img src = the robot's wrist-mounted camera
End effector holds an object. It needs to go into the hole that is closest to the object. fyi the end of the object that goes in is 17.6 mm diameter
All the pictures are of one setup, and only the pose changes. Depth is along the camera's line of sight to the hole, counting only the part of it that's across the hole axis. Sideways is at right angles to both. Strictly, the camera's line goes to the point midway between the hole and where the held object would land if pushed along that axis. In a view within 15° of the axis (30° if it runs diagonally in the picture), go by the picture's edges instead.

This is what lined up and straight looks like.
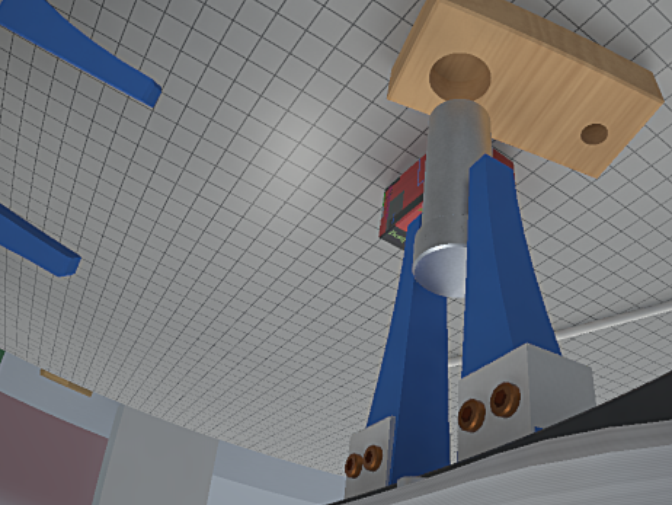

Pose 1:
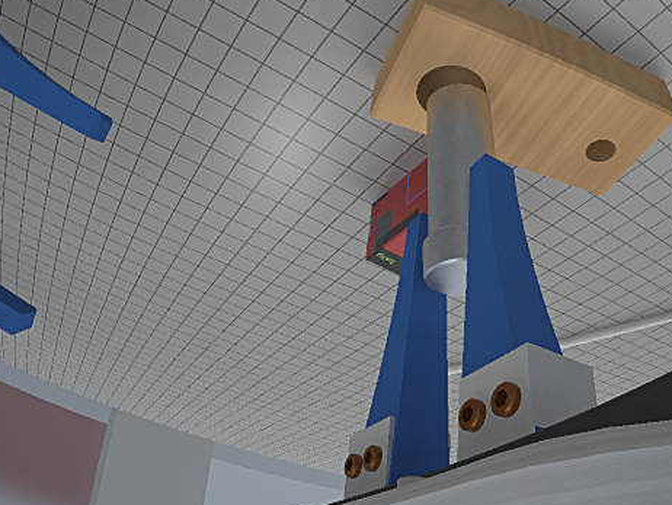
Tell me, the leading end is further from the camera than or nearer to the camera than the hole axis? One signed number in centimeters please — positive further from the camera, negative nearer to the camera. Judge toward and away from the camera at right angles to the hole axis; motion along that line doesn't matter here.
0.16
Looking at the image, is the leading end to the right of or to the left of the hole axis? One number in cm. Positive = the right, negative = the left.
0.20
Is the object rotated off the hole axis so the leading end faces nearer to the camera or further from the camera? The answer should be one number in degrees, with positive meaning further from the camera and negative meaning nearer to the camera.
-8
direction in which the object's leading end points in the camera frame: [-0.03, -0.84, 0.54]
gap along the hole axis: 0.24 cm

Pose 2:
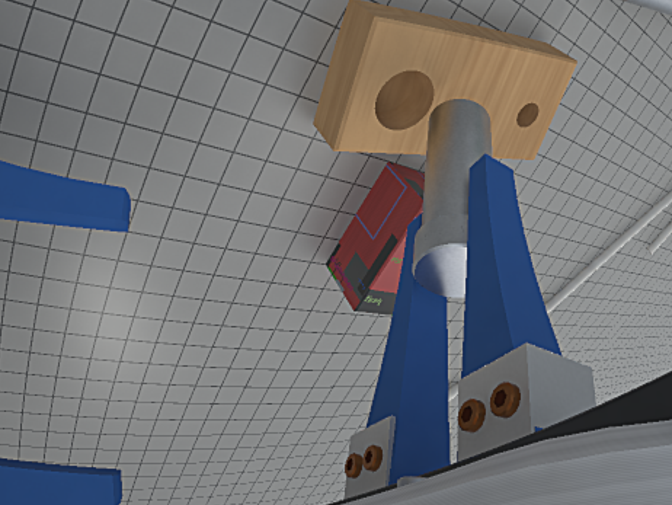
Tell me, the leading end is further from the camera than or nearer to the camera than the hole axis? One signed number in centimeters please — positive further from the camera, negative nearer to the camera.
0.86
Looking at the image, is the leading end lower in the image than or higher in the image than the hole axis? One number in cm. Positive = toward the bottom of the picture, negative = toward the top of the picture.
-0.60
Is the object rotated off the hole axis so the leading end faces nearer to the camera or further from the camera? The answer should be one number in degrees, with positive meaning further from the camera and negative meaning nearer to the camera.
16
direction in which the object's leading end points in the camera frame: [0.02, -0.73, 0.68]
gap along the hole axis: 1.38 cm

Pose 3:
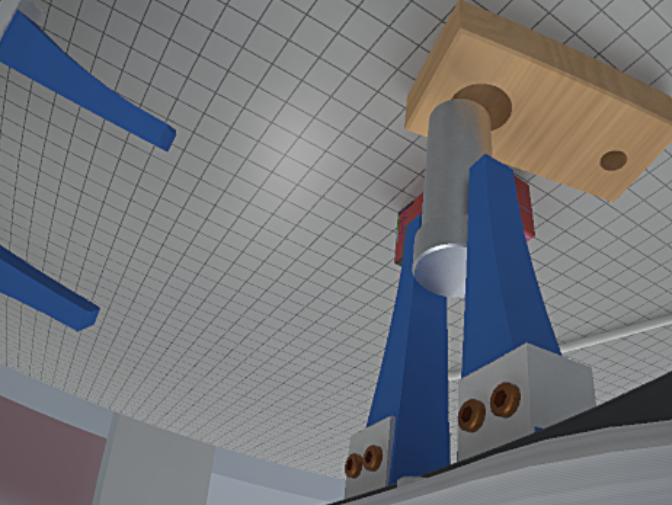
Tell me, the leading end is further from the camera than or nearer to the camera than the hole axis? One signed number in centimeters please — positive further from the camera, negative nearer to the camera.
-0.53
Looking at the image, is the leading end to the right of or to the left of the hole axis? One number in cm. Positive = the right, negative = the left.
-0.63
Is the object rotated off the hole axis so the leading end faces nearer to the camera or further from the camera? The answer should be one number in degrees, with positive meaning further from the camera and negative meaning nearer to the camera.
1
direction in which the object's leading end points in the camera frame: [0.02, -0.73, 0.68]
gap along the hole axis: 1.17 cm

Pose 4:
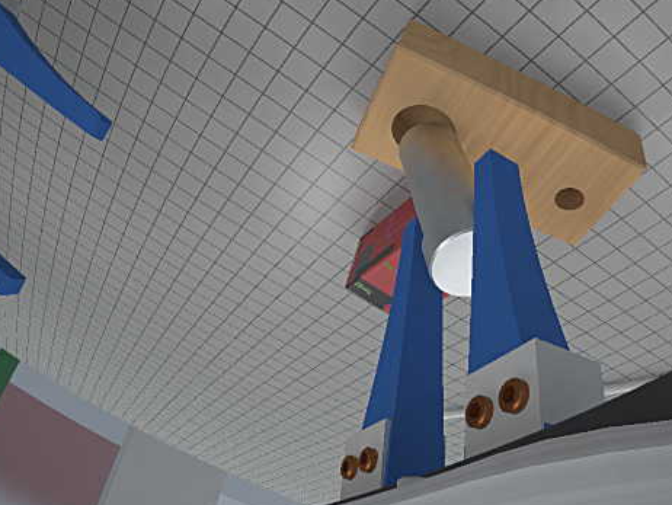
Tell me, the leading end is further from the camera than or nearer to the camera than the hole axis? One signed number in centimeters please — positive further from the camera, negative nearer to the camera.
0.17
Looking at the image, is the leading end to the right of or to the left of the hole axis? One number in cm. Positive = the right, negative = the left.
0.23
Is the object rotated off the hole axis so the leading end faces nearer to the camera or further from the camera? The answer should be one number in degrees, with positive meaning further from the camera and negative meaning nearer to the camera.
12
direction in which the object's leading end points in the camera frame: [-0.22, -0.56, 0.80]
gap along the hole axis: 0.42 cm

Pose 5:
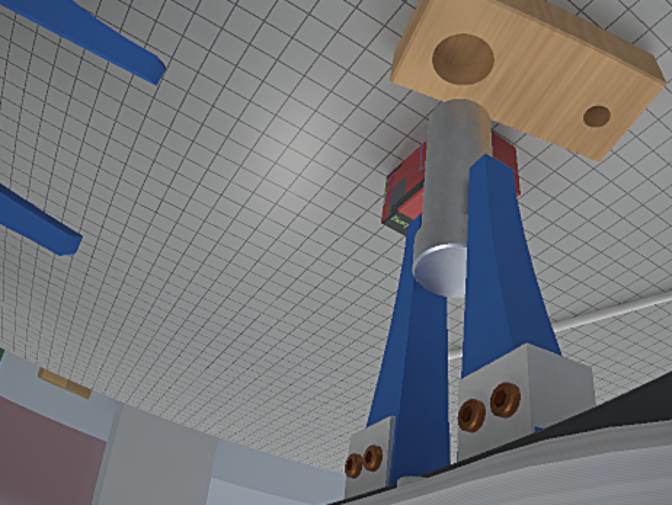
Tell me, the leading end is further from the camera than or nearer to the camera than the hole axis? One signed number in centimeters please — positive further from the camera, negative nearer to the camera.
0.44
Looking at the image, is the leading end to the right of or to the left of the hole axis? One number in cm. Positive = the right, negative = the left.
-0.12
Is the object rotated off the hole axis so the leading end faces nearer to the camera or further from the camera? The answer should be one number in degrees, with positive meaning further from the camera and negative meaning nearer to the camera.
0
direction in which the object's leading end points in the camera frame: [0.02, -0.73, 0.68]
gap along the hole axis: 2.50 cm

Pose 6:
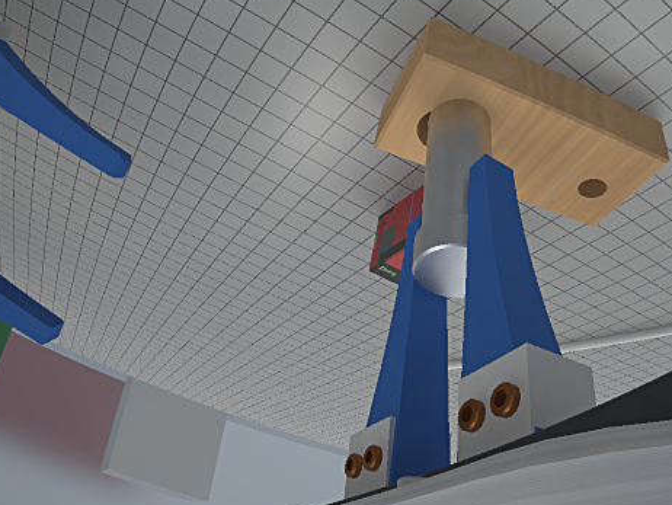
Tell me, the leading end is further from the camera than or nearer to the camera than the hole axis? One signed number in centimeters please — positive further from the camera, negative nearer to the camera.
-0.59
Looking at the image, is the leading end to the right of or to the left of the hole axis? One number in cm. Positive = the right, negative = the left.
0.26
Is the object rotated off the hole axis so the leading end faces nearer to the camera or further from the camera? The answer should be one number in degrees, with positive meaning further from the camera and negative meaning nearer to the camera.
5
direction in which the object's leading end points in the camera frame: [0.02, -0.73, 0.68]
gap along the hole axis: 0.10 cm

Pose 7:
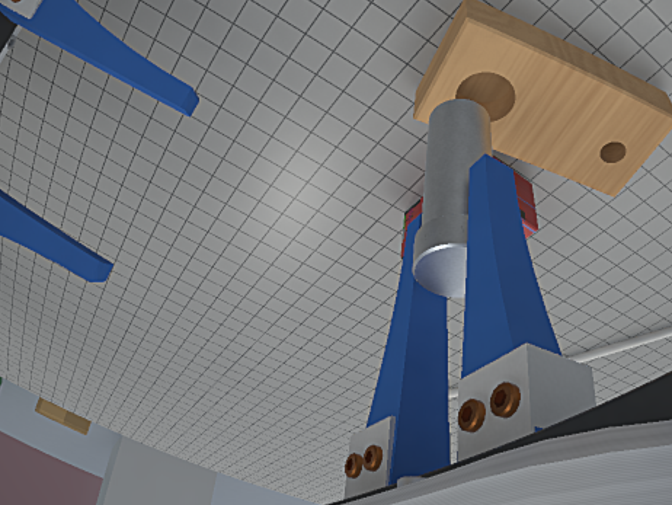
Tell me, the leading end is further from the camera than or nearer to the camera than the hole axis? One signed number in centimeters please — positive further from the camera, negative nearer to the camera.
-0.71
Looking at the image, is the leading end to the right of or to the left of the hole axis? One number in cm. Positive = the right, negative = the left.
-0.81
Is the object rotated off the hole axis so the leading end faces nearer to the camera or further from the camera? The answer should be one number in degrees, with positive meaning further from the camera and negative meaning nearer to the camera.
-4
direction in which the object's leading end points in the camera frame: [0.02, -0.73, 0.68]
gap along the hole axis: 2.26 cm
